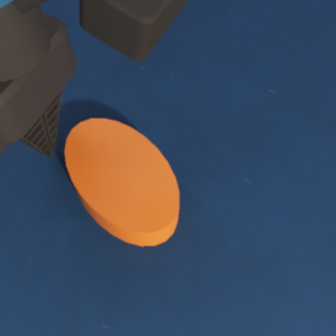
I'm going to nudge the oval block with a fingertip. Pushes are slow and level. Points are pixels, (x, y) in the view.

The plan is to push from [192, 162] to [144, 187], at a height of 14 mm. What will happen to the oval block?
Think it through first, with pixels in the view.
In the view, it goes mostly left.
The center of mass is at [121, 180].
The push's line passes below the center of mass.
Pushing left, below the center of mass, turns it clockwise.
Answer: It slides, and turns clockwise by about 20° (seen from above).
